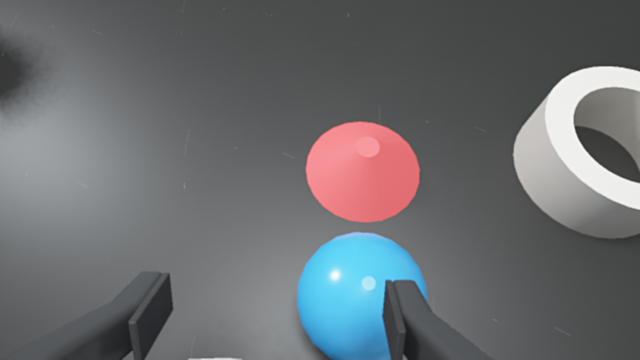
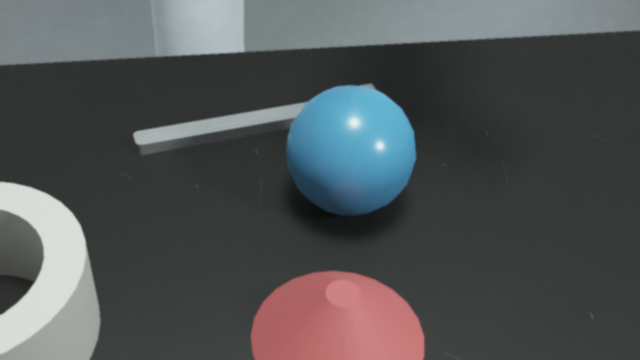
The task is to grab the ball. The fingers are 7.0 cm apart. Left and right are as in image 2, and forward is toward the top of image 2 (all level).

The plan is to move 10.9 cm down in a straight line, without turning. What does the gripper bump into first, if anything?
The ball
